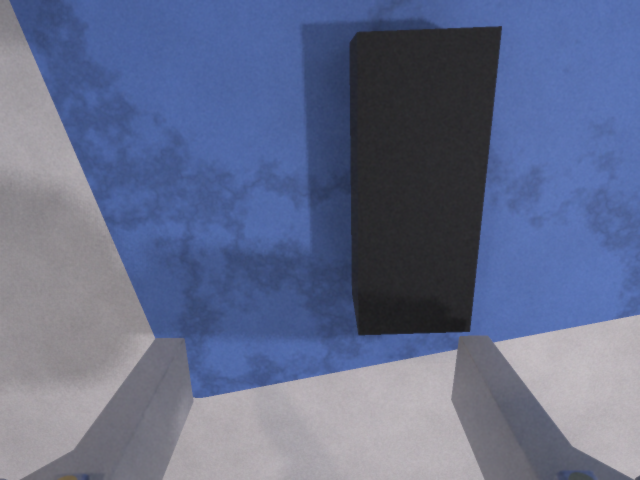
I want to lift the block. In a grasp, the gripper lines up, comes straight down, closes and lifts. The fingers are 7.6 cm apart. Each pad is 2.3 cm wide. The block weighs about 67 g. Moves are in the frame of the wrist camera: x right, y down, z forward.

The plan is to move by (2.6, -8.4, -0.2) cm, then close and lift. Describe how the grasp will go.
It's held firmly, and lifts cleanly.

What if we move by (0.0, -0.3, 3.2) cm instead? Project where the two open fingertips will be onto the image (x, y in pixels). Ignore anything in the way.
(216, 335) and (426, 333)

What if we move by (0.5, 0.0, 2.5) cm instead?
(226, 348) and (446, 347)

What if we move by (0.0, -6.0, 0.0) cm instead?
(189, 161) and (454, 158)

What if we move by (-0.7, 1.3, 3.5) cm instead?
(200, 377) and (406, 375)

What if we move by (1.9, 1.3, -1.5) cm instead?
(247, 443) and (550, 441)
